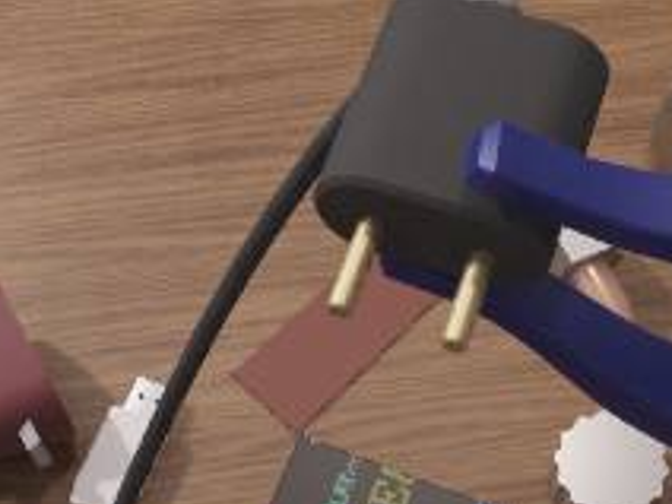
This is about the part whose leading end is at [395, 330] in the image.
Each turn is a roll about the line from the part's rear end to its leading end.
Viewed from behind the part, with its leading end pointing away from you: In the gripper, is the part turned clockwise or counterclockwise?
clockwise
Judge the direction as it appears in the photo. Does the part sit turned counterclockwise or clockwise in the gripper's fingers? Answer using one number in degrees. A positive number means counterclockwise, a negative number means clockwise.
+23
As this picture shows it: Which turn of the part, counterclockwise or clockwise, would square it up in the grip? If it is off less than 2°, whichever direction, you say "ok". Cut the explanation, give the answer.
clockwise
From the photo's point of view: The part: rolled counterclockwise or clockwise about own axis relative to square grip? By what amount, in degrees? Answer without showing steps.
23° counterclockwise
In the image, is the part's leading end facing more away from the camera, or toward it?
toward
